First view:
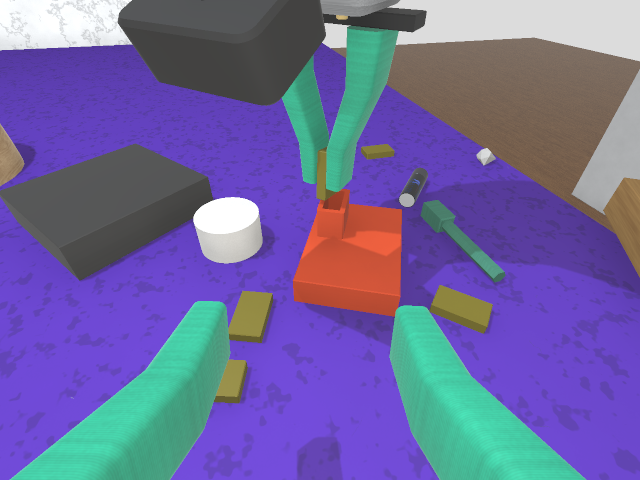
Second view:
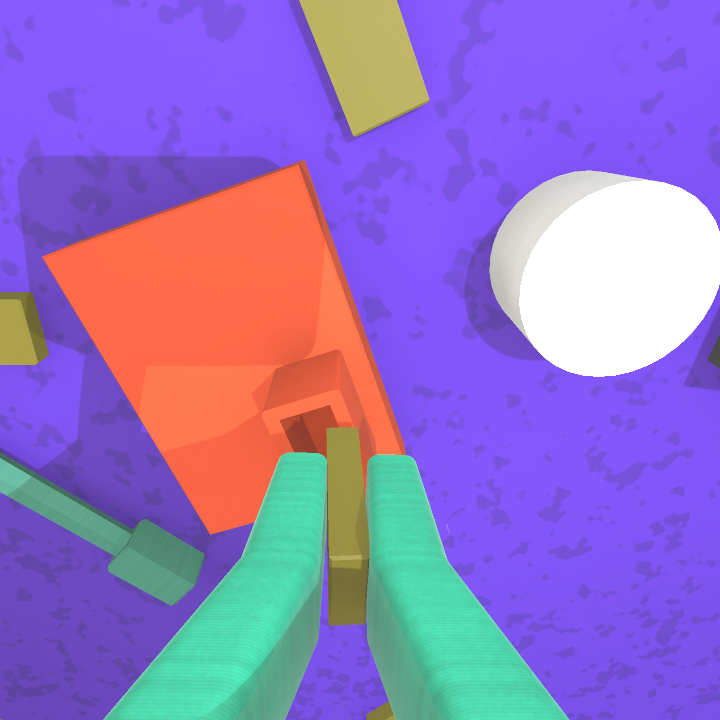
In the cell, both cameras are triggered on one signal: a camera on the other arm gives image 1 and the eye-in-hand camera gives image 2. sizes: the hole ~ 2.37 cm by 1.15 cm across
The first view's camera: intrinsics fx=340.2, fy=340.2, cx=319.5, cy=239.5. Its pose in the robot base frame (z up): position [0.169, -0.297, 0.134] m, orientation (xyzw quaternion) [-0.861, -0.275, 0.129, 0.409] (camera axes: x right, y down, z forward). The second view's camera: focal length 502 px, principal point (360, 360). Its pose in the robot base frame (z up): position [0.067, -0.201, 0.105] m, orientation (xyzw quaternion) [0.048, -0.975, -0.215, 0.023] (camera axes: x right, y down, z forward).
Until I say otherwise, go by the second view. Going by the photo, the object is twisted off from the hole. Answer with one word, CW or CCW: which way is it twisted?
CW

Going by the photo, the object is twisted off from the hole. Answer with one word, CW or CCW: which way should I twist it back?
CCW

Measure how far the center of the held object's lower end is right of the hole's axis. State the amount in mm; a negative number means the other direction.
4.0

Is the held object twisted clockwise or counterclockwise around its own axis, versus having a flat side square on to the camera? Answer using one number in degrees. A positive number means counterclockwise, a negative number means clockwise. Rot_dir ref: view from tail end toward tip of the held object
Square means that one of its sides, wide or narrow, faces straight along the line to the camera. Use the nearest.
-3

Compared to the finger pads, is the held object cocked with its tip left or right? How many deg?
4° left

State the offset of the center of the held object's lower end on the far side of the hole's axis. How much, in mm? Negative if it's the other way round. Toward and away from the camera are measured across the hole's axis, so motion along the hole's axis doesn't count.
-1.3

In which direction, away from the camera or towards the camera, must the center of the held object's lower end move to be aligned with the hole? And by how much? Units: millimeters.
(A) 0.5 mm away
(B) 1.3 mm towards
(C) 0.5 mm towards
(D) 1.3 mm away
D

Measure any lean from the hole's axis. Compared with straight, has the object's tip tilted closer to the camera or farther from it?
Closer to the camera.

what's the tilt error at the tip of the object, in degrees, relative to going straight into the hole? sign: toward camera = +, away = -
+7°
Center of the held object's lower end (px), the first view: (328, 195)
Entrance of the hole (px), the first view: (334, 199)
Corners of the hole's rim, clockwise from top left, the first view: (328, 189), (345, 191), (339, 210), (322, 208)
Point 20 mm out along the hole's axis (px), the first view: (334, 172)
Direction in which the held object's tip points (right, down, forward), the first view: [-0.03, 0.85, 0.52]
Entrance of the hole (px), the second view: (323, 455)
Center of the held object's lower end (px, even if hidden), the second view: (341, 459)
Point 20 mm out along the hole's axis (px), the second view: (318, 519)
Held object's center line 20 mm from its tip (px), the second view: (345, 535)
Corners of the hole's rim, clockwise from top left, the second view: (279, 420), (329, 404), (364, 489), (317, 502)
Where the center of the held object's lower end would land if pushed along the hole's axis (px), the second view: (341, 451)
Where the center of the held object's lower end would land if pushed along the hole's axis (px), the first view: (327, 198)
